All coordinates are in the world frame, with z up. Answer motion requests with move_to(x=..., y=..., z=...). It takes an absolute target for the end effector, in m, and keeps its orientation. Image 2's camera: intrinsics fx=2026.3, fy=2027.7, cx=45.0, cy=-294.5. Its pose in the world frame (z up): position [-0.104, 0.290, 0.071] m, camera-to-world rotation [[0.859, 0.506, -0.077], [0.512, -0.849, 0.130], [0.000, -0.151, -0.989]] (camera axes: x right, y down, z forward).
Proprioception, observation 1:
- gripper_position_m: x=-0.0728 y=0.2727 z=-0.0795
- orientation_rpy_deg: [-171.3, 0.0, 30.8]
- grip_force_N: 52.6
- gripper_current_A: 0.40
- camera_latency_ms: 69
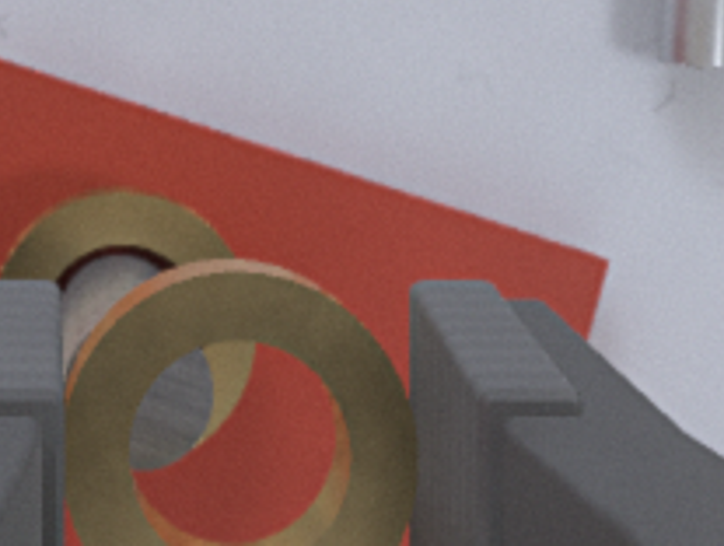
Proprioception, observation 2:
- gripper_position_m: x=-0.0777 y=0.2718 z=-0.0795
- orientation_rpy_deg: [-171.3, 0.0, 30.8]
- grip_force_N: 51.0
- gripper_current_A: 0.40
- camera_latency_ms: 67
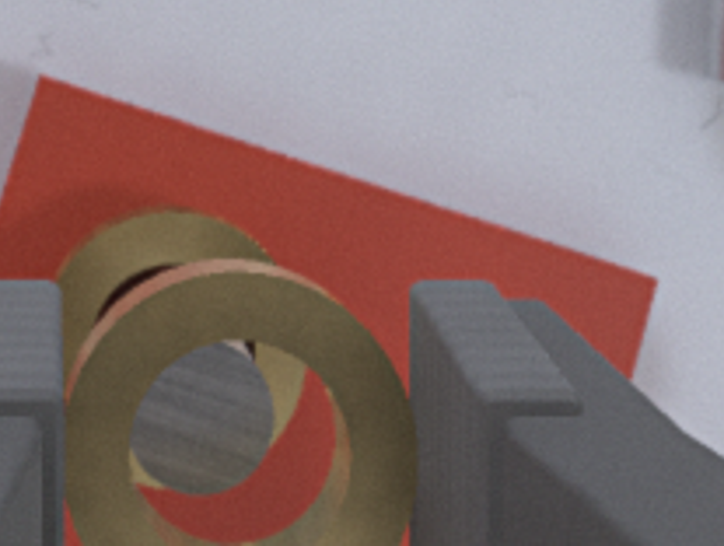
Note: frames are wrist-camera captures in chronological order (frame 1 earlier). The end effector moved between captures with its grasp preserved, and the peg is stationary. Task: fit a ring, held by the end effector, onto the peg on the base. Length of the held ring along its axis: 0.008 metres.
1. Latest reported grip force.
51.0 N
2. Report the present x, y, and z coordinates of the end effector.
x=-0.0777 y=0.2718 z=-0.0795
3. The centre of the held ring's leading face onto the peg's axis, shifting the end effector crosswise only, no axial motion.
move_to(x=-0.0788, y=0.2705, z=-0.0795)
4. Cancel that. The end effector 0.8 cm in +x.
move_to(x=-0.0697, y=0.2718, z=-0.0795)
